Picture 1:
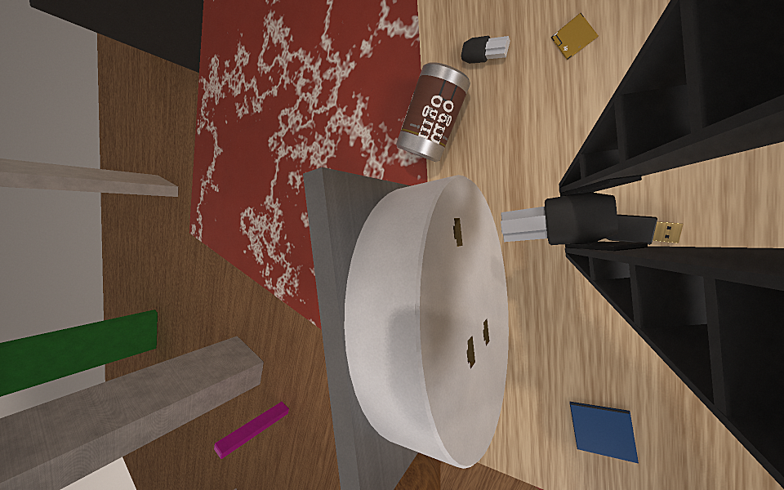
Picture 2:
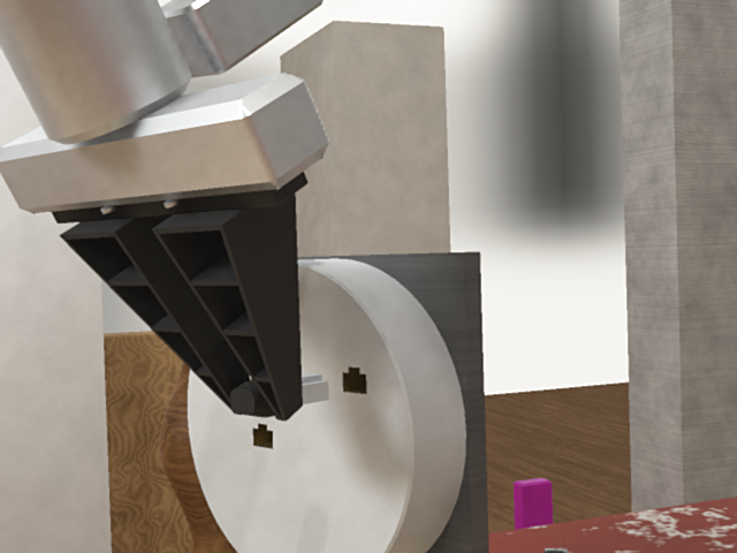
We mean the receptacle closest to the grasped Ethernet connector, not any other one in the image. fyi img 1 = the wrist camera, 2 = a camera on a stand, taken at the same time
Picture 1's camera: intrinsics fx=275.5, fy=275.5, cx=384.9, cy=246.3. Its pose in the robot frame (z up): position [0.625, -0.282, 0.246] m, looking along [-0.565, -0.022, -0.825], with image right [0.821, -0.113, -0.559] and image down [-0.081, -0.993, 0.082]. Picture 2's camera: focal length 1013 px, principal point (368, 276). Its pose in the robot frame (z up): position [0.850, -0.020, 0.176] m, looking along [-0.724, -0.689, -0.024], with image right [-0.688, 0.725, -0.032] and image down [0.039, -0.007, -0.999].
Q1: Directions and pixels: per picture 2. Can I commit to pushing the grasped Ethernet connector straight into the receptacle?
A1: Yes. It's lined up and straight, so slide it straight in.
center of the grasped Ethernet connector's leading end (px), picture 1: (503, 227)
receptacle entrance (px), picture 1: (458, 232)
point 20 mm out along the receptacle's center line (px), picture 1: (507, 226)
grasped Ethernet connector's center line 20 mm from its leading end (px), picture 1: (563, 220)
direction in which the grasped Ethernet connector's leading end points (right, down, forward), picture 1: [-0.82, 0.08, 0.56]
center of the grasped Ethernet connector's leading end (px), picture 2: (317, 389)
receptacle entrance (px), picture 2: (354, 383)
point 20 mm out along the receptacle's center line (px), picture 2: (315, 389)
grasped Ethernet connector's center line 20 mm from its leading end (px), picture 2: (275, 396)
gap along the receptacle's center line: 19 mm
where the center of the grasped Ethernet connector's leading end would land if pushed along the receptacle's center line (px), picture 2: (354, 383)
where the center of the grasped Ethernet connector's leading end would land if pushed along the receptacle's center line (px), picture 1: (458, 232)
